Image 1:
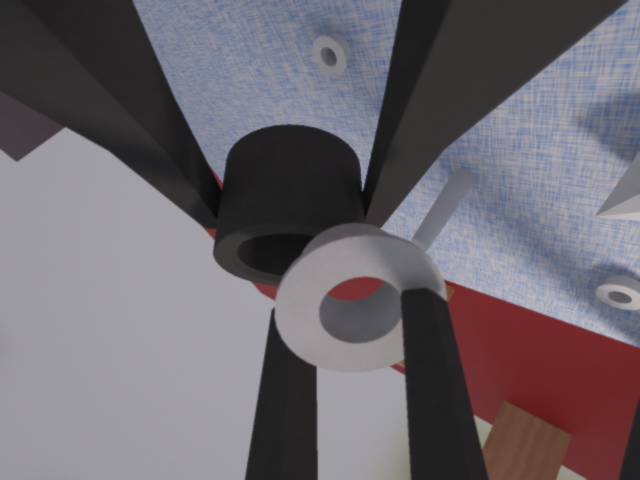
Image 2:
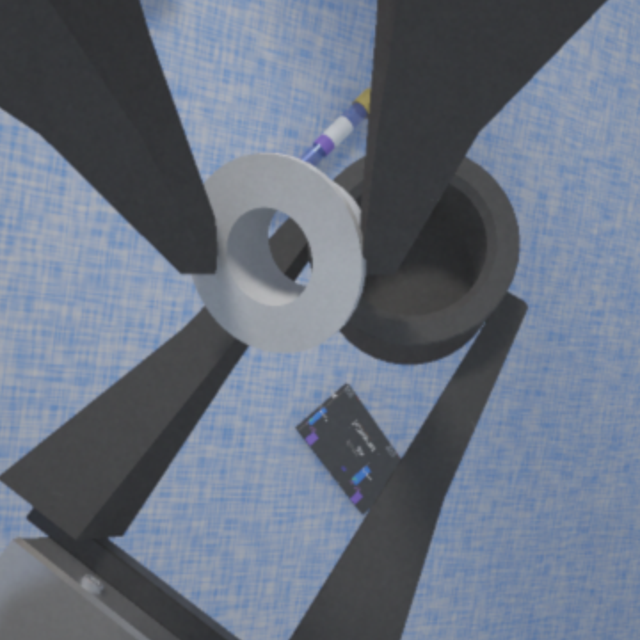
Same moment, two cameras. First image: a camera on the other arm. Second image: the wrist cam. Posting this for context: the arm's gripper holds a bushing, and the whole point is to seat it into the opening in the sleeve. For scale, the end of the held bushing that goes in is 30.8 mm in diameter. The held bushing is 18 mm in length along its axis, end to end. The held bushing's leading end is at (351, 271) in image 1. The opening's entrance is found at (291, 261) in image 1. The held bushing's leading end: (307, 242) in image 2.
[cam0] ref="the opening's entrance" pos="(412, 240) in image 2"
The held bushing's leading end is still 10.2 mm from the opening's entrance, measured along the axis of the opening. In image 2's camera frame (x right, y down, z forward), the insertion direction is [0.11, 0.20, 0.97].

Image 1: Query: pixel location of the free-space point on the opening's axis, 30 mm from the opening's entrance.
(287, 353)
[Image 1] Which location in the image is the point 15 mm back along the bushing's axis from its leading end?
(359, 305)
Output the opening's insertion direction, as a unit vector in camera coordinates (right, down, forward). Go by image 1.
[-0.01, -0.89, 0.46]
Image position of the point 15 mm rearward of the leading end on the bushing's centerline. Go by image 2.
(274, 255)
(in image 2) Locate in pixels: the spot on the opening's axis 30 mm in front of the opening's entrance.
(417, 191)
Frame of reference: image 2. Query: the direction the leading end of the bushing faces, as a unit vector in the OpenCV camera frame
[0.44, -0.28, 0.85]
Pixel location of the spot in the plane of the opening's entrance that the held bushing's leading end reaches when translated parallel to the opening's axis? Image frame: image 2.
(312, 255)
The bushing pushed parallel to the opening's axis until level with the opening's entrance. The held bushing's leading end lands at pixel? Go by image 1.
(349, 239)
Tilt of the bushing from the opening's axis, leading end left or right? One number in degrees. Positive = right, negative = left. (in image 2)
23.7
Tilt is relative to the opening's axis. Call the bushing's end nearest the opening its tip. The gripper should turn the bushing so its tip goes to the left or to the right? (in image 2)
So the tip goes to the left.
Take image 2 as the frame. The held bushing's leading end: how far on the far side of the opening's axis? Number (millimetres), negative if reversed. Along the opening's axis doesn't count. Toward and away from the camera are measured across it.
0
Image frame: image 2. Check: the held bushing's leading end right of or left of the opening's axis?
Left
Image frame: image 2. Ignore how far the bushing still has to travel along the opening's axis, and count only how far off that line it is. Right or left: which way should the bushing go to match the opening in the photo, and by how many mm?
Right, 24 mm
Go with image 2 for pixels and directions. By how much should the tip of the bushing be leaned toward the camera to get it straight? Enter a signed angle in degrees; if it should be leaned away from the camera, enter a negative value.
26.0°
